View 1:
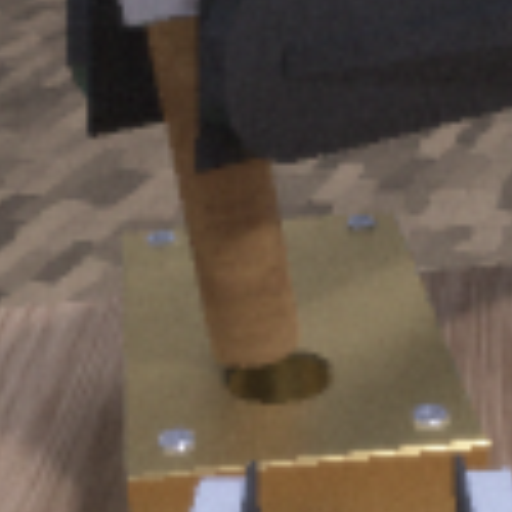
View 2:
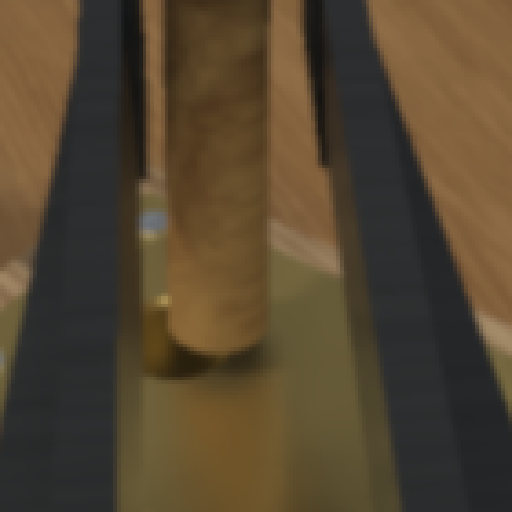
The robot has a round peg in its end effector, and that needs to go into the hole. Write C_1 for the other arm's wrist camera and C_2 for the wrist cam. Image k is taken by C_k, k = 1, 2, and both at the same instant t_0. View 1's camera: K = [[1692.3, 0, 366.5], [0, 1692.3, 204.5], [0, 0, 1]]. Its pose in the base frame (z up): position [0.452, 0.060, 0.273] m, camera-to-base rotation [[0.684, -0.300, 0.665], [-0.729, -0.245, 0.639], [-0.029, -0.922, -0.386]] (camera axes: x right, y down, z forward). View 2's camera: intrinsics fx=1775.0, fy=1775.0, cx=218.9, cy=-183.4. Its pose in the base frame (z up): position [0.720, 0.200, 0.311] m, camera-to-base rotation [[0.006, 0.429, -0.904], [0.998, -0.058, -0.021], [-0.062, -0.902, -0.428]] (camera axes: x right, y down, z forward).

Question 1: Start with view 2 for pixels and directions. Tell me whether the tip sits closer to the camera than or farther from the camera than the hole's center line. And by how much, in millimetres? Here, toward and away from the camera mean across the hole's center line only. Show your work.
View 2: tip at (218, 322), hole at (177, 336)
View 1: tip at (256, 343), hole at (279, 375)
Let g be the gap along the axis, d the offset away from view 2's camera, and s the offset to the right in view 2
s ≈ 4.5 mm
In view 2 it looks 1.0 mm out along the axis: 0.75 g + 0.66 d - 0.01 s = 1.0
In view 1 it looks 3.9 mm out along the axis: 0.88 g - 0.34 d + 0.33 s = 3.9
Solving: g = 2.3 mm, d = -1.1 mm
Final answer: 1.1 mm closer
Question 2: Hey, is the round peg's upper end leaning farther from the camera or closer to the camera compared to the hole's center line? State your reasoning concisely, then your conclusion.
Tip at (218, 322)
30 mm back along its center line: (216, 72)
If it were straight, that would be at (199, 87)
The difference has a component of 15.6 px farther from the camera
At about 5.58 px/mm, that's 15.6 / 5.58 = 2.8 mm
Its upper end leans asin(2.8 / 30) = 5° that way, so its tip points closer to the camera
Final answer: Farther
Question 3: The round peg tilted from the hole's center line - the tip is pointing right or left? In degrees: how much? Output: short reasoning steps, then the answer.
Tip at (218, 322)
30 mm back along its center line: (216, 72)
If it were straight, that would be at (199, 87)
The difference has a component of 18.7 px right
At about 9.95 px/mm, that's 18.7 / 9.95 = 1.9 mm
Its upper end leans asin(1.9 / 30) = 4° that way, so its tip points left
Final answer: 4° left
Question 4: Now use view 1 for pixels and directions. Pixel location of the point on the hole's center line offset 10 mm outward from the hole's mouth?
(275, 298)
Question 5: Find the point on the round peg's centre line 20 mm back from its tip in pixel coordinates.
(227, 191)
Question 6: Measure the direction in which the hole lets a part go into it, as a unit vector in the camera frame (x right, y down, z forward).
[0.03, 0.92, 0.39]
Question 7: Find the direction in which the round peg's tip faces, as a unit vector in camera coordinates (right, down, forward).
[0.14, 0.90, 0.41]
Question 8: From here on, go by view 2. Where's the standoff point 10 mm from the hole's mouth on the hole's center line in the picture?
(170, 262)
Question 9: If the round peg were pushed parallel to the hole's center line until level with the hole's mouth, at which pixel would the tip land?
(219, 338)
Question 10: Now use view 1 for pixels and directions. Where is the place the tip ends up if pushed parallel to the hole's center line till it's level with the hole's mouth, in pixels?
(257, 361)
